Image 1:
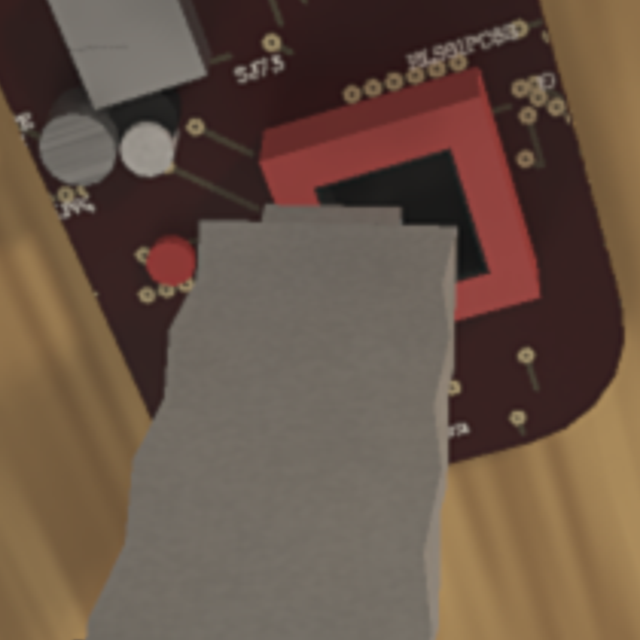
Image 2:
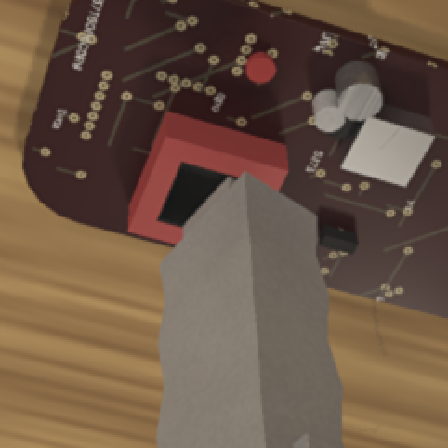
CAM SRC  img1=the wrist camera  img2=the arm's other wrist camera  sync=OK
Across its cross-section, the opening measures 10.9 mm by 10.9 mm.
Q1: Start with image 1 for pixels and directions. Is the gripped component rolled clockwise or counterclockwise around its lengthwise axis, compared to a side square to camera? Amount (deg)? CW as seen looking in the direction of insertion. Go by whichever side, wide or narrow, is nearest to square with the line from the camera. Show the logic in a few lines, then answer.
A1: Across its leading end, its midline runs from [272, 262] to [398, 265]
Square to the camera, that would run from [272, 253] to [397, 274]
So it's rolled about 9° counterclockwise
=> 9° counterclockwise
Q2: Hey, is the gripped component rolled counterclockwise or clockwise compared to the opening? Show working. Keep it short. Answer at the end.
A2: Across its leading end, its midline runs from [272, 262] to [398, 265]
Matched to the opening, that would run from [275, 279] to [395, 248]
So it's rolled about 17° clockwise
=> Clockwise
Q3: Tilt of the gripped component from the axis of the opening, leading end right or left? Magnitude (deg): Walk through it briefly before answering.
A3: Leading end at [335, 264]
30 mm back along its center line: [301, 476]
If it were straight, that would be at [321, 469]
The difference has a component of 19.9 px left
At about 14.79 px/mm, that's 19.9 / 14.79 = 1.3 mm
Its back end leans asin(1.3 / 30) = 2° that way, so its leading end points right
=> 2° right
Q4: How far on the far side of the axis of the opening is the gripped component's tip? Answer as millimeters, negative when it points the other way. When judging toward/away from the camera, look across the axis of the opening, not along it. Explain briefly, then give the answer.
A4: Image 1: leading end at [335, 264], opening at [403, 231]
Image 2: leading end at [235, 217], opening at [206, 202]
Let g be the gap along the axis, d the offset away from image 1's camera, and s the offset to the right in image 1
s ≈ -5.4 mm
In image 1 it looks 2.6 mm out along the axis: 0.44 g + 0.9 d + 0.03 s = 2.6
In image 2 it looks 2.2 mm out along the axis: 0.63 g - 0.5 d + 0.59 s = 2.2
Solving: g = 7.9 mm, d = -0.8 mm
=> -0.8
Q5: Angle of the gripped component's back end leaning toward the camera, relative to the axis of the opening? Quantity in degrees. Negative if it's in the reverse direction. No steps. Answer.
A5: -1
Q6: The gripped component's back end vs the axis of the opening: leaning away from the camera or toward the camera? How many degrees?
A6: 1° away
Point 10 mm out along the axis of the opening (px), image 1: [402, 288]
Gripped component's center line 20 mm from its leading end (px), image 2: [241, 311]
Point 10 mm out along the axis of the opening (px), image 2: [207, 246]
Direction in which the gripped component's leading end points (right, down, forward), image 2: [-0.03, -0.65, 0.76]
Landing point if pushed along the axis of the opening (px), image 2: [234, 182]
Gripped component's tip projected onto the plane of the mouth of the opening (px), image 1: [338, 219]
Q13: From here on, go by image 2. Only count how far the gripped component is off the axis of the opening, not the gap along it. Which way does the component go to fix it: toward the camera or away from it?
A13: Away from the camera, 3.6 mm.
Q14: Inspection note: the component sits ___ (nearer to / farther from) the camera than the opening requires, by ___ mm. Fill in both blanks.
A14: Nearer to, 3.6 mm
